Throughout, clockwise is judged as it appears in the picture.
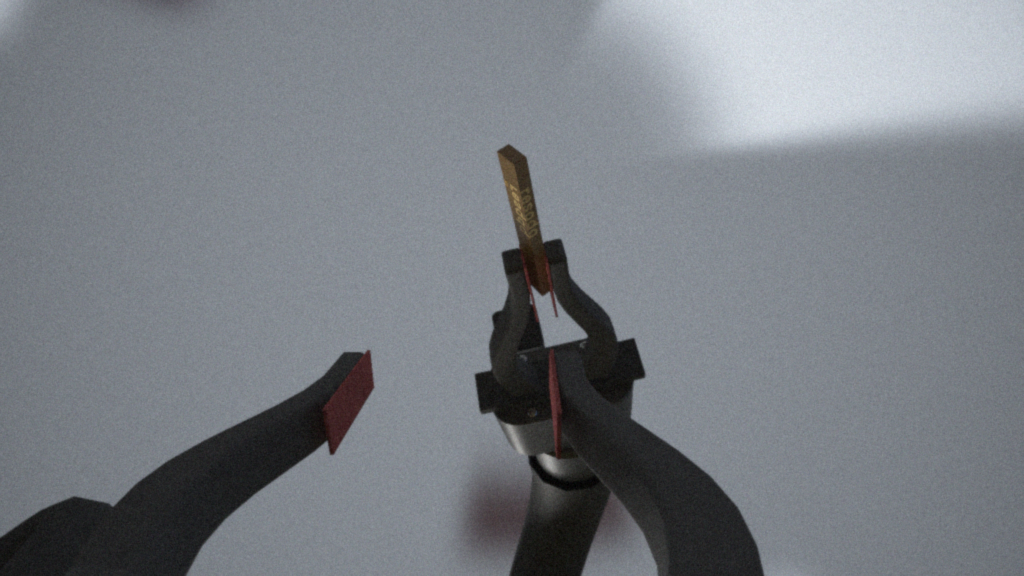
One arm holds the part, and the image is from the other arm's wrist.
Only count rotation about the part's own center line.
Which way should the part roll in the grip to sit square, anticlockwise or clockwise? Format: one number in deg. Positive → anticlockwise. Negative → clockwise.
-28
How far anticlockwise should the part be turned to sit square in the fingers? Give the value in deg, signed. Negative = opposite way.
-28
